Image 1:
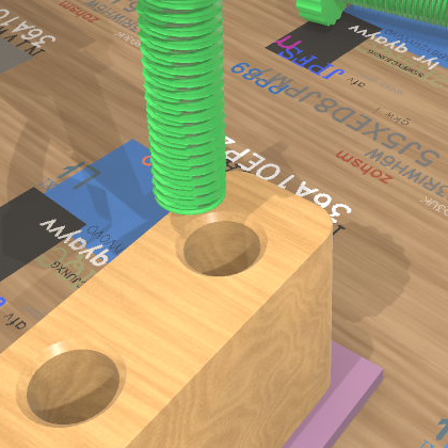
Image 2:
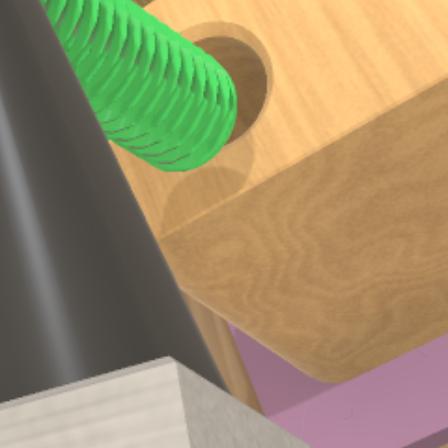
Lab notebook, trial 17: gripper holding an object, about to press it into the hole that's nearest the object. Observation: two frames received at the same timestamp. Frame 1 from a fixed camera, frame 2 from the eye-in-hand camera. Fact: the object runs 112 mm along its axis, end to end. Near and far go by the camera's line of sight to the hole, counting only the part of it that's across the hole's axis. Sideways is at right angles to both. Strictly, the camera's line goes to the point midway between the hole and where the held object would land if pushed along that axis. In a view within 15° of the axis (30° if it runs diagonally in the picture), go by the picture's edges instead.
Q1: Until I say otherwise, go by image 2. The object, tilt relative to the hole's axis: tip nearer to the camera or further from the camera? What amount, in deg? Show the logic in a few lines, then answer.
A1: If it were straight, the object would be seen about 38° from end-on
It's seen about 41° from end-on
Its rear end leans 41 - 38 = 3° further from the camera, so its tip points nearer to the camera
Answer: 3 degrees nearer
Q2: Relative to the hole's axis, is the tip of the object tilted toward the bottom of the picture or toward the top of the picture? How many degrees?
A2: 6 degrees up
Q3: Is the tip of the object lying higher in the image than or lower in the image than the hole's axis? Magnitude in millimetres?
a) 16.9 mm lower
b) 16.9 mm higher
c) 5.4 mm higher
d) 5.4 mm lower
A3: d
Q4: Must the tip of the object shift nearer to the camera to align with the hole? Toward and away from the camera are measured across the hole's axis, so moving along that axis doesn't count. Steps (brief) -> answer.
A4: Image 2: tip at [186, 113], hole at [203, 86]
Image 1: tip at [190, 194], hole at [221, 242]
Let g be the gap along the axis, d the offset away from image 2's camera, and s the offset downward in image 2
s ≈ 5.4 mm
In image 2 it looks -0.9 mm out along the axis: 0.62 g + 0.79 d - 0.02 s = -0.9
In image 1 it looks 14.3 mm out along the axis: 0.7 g - 0.3 d + 0.65 s = 14.3
Solving: g = 11.2 mm, d = -9.8 mm
Answer: No
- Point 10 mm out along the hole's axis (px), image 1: [218, 217]
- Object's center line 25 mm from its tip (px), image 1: [185, 115]
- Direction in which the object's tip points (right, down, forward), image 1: [-0.09, 0.73, 0.67]
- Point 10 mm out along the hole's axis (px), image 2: [175, 60]
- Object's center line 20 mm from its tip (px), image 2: [108, 63]
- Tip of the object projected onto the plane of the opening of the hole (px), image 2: [219, 142]
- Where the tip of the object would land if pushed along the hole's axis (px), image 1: [195, 223]
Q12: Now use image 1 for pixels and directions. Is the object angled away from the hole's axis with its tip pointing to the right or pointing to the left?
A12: Left
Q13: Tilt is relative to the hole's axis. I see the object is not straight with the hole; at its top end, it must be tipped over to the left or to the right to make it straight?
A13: It must be tipped to the left.
